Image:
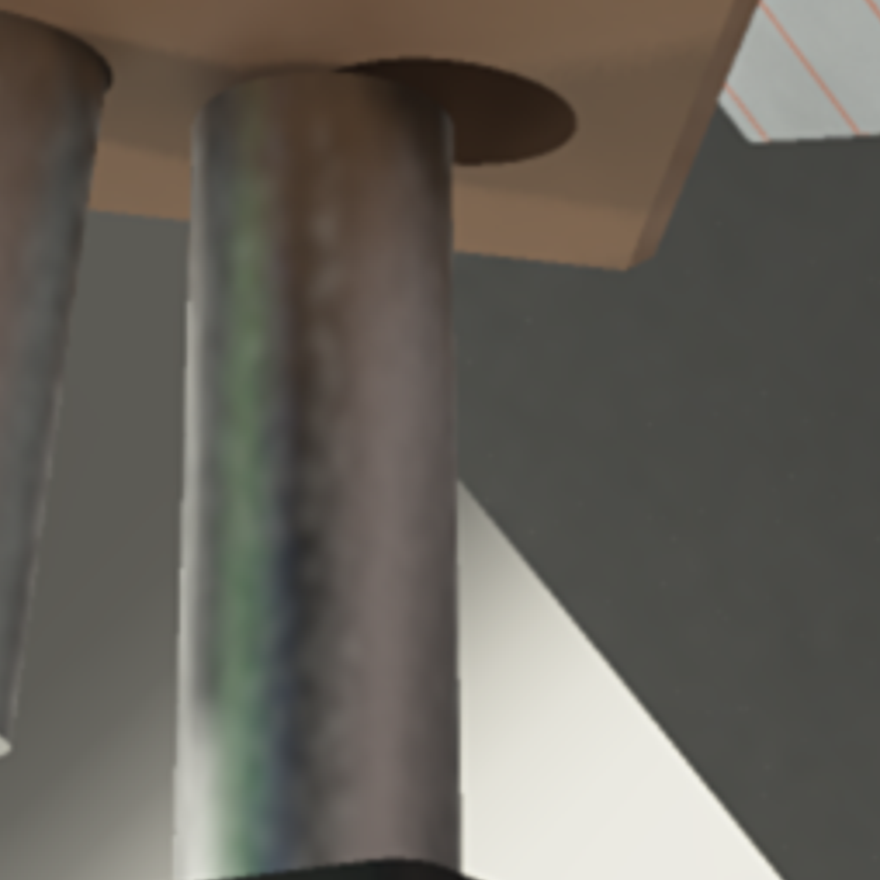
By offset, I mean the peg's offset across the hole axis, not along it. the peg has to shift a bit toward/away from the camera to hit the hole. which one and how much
toward, 1.1 mm
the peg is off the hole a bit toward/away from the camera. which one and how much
away, 1.1 mm
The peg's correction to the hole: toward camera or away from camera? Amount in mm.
Toward camera, 1.1 mm.
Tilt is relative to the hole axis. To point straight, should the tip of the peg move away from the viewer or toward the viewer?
toward
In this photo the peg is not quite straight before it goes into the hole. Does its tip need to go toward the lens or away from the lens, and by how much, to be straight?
Toward the lens, 4°
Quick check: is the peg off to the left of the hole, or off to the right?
It's off to the left.
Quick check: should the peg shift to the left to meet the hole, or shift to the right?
It should shift to the right.
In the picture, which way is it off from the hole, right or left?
left
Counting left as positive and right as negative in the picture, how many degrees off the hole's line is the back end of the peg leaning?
-6°
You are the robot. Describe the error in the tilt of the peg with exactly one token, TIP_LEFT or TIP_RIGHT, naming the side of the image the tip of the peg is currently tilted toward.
TIP_LEFT
